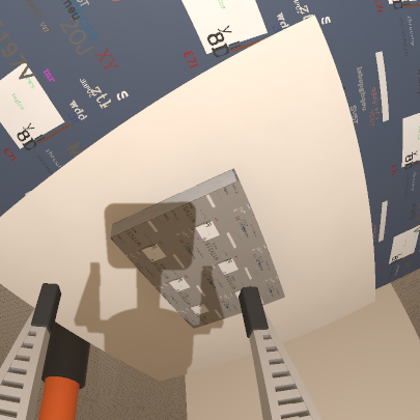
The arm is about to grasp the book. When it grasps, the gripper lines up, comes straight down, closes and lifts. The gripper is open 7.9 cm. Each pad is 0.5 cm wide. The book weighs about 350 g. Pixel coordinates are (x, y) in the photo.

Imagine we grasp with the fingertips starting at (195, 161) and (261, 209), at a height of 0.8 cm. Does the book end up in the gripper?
No.
